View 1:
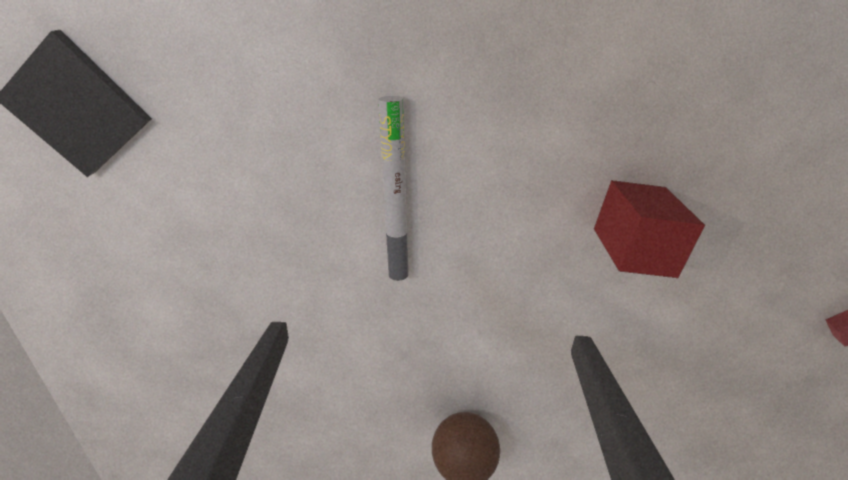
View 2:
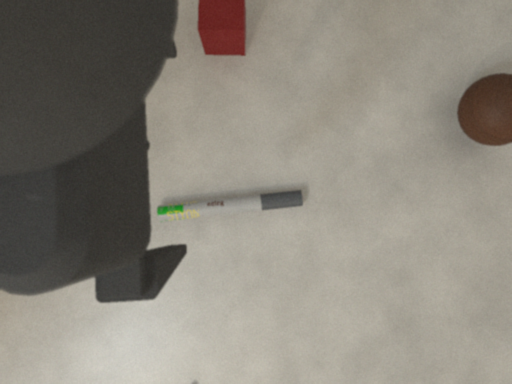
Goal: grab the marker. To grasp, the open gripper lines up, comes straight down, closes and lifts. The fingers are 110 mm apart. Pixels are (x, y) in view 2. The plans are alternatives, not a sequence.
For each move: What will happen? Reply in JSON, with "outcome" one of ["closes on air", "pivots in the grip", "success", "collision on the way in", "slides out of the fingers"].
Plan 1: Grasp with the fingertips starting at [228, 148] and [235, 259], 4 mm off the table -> {"outcome": "success"}
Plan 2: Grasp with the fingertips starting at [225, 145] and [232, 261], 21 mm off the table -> {"outcome": "closes on air"}
